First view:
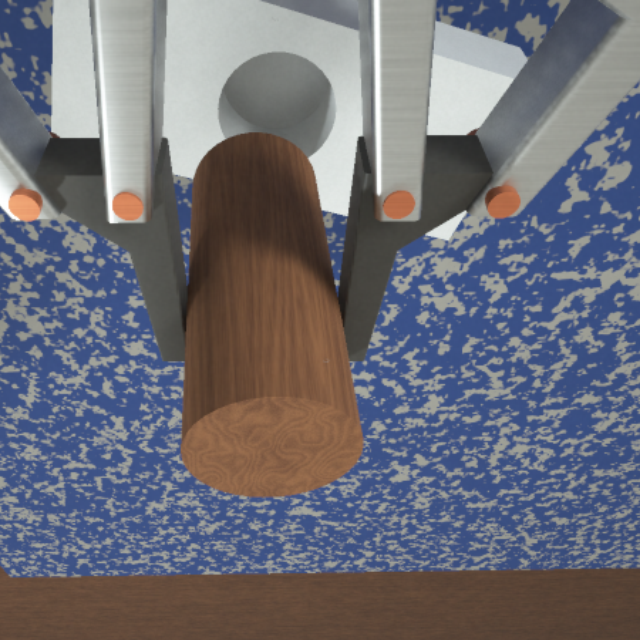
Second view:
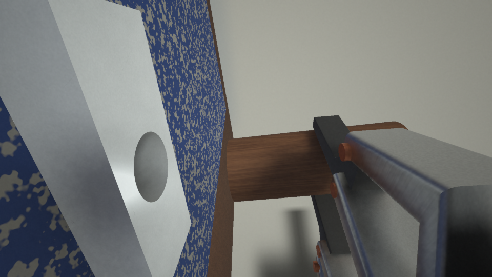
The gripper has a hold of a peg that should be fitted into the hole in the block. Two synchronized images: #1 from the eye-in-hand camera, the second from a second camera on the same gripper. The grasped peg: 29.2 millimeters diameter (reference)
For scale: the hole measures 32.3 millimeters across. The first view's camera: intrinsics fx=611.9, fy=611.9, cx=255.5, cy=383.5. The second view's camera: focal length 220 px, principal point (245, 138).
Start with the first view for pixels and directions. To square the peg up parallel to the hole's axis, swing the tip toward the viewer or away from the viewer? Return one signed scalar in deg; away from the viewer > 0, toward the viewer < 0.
0
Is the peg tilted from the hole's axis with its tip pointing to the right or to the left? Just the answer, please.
left
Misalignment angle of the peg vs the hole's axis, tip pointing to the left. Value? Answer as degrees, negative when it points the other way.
3
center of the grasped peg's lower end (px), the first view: (254, 191)
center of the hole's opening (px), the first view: (276, 113)
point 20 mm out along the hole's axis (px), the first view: (278, 153)
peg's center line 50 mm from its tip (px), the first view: (265, 346)
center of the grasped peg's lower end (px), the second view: (233, 169)
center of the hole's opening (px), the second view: (153, 166)
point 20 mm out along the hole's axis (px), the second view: (195, 163)
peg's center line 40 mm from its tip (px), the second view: (319, 161)
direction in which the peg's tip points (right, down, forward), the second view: [-0.99, 0.11, 0.09]
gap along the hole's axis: 36 mm
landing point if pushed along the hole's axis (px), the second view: (157, 174)
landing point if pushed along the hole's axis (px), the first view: (255, 114)
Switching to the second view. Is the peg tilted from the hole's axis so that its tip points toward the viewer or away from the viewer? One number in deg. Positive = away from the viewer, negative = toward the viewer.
2
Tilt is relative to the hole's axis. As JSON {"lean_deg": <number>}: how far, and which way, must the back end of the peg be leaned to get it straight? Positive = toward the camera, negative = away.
{"lean_deg": -2}
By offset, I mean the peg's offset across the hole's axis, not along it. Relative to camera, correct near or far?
Near
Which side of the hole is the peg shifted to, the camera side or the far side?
The far side, 4 mm.
